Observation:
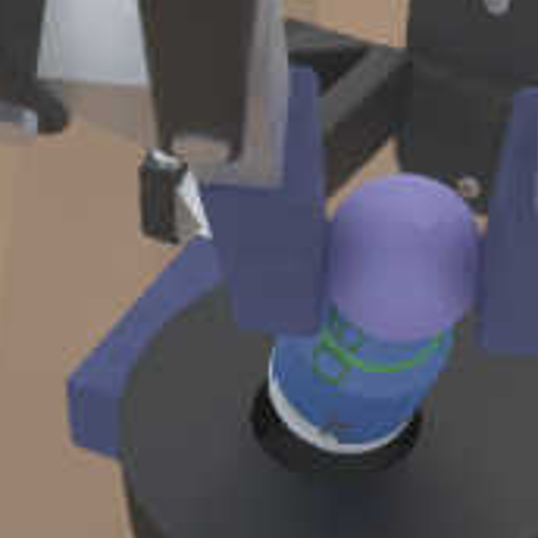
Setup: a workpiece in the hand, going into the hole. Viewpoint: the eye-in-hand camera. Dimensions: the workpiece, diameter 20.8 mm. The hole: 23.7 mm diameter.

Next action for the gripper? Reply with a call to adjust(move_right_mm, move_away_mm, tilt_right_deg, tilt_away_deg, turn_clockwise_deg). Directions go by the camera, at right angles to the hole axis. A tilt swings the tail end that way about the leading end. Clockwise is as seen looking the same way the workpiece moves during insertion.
adjust(-0.7, -2.5, -10, 19, 0)
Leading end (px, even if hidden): (343, 382)
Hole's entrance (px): (336, 415)
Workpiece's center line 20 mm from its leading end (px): (372, 322)
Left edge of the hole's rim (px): (250, 412)
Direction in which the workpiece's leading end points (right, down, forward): [-0.26, 0.30, 0.92]
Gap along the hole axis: 4.0 mm
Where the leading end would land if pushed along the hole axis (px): (342, 402)
